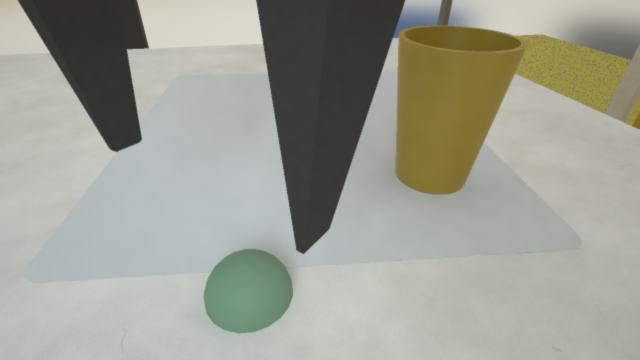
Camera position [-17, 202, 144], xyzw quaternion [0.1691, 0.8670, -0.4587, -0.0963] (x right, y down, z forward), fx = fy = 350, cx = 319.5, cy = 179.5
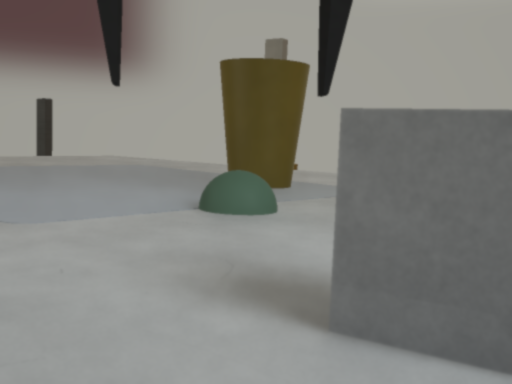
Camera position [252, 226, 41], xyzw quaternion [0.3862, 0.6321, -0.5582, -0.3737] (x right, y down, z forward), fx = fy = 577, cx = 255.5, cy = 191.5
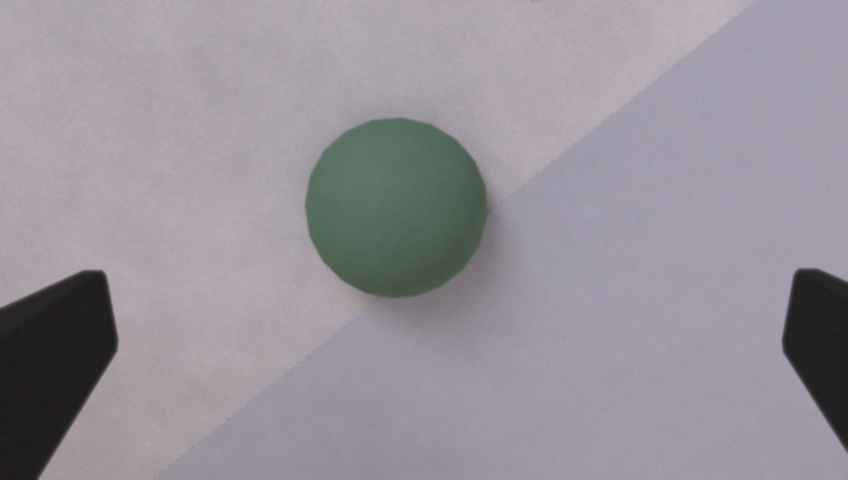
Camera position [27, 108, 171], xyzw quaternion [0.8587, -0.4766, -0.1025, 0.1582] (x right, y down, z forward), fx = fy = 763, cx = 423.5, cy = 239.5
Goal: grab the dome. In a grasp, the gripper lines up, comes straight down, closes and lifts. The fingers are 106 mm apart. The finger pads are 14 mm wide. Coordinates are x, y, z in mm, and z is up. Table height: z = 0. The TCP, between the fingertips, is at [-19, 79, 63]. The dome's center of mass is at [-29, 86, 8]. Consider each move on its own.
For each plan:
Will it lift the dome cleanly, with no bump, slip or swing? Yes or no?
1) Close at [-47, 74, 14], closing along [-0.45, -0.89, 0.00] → No
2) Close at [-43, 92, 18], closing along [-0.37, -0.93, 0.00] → No
